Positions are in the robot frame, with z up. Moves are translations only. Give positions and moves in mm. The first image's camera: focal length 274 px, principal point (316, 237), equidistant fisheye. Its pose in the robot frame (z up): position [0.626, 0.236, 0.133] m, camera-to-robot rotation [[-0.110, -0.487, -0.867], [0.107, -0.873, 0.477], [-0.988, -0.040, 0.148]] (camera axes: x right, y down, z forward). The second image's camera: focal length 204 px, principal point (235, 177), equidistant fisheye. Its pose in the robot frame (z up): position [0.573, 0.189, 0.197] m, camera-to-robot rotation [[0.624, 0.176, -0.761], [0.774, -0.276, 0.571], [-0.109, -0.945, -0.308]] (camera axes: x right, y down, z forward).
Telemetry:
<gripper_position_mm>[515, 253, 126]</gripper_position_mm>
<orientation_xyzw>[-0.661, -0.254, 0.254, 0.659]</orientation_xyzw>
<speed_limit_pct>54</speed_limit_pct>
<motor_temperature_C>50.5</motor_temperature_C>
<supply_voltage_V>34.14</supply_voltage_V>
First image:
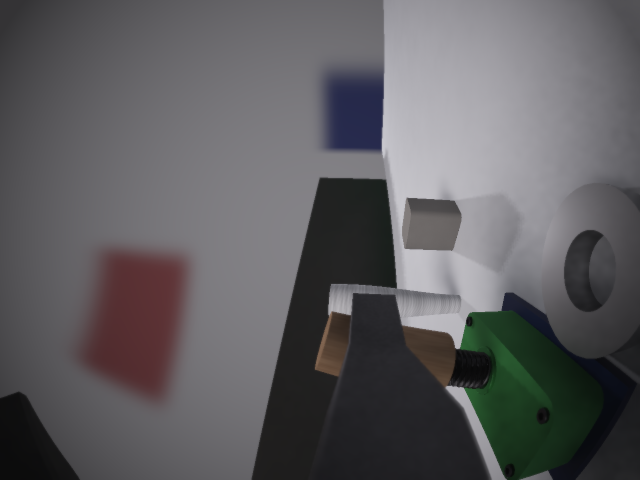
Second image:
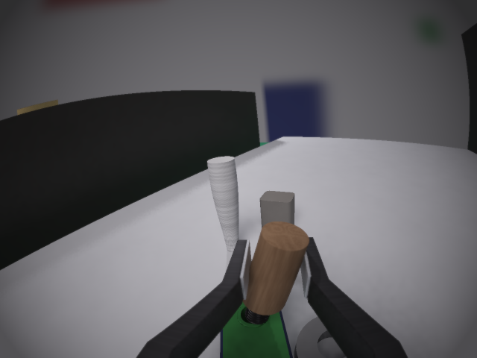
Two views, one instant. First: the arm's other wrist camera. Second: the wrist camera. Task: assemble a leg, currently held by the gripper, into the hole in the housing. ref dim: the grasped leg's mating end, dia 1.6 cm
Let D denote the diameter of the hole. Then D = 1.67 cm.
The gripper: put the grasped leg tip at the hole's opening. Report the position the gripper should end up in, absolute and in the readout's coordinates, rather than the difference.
[511, 253, 124]

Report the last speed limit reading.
54%
